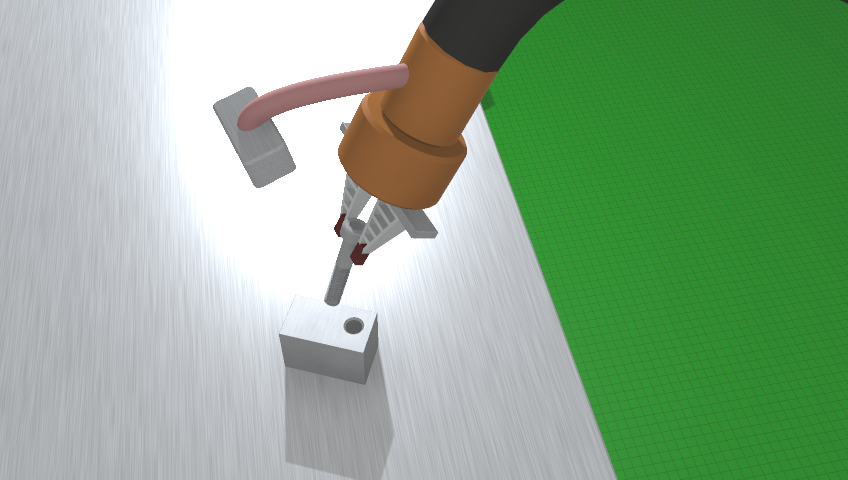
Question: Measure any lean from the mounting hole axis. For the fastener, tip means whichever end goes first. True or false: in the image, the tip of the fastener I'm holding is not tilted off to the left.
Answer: False
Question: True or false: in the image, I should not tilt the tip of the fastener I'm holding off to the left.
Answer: True
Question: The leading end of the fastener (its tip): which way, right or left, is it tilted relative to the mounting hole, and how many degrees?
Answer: Left, 17°
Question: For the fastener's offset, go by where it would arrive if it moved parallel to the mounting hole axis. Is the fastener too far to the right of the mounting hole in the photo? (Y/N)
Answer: N
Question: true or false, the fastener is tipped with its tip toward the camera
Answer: true
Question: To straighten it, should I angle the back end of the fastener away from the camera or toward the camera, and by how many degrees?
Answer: Toward the camera, 8 degrees
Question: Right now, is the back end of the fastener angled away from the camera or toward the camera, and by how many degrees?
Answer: Away from the camera, 8 degrees
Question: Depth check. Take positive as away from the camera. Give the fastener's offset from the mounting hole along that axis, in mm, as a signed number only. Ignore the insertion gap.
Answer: -5
